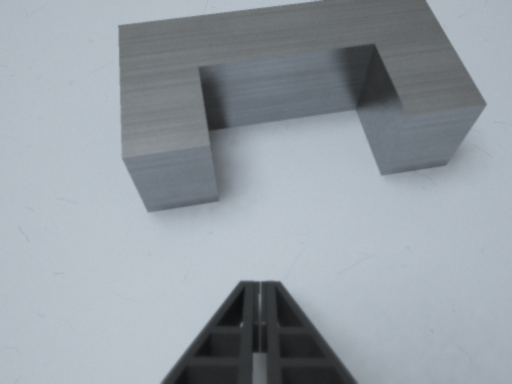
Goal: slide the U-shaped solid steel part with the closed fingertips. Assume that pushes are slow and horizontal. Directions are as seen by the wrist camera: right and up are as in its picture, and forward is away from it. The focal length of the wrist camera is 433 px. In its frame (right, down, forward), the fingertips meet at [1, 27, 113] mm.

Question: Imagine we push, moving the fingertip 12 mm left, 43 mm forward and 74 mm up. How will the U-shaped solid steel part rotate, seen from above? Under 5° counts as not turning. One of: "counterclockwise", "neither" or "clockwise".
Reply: clockwise

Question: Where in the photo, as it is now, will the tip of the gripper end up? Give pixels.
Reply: [224, 61]

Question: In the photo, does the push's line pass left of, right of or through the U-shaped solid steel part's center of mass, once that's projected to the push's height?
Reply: Left of it

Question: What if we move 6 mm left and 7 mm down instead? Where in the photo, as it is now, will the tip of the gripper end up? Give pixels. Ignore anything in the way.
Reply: [235, 322]

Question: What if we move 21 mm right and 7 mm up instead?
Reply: [339, 269]
